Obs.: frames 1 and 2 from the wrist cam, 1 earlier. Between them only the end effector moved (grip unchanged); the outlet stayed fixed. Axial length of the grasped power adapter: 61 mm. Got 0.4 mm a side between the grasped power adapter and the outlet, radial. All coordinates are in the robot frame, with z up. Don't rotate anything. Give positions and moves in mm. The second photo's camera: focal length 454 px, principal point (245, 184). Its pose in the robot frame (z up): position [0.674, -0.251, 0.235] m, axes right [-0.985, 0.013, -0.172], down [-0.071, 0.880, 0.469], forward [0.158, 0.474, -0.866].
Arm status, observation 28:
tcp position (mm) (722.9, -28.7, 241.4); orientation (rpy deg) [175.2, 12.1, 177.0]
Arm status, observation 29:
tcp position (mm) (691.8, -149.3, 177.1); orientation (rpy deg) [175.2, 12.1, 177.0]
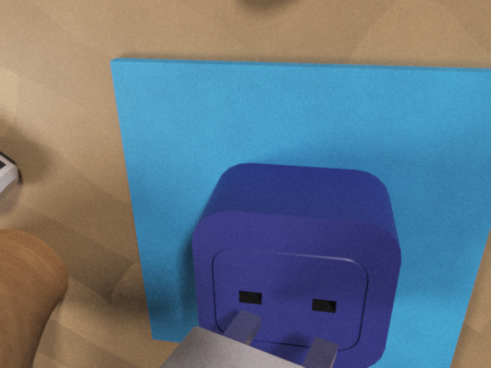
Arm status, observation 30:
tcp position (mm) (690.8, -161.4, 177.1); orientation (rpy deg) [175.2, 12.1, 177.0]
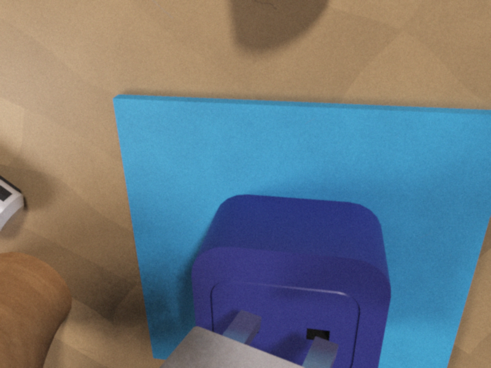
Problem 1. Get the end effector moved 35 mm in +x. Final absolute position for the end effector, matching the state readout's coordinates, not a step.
(725.8, -161.4, 177.1)
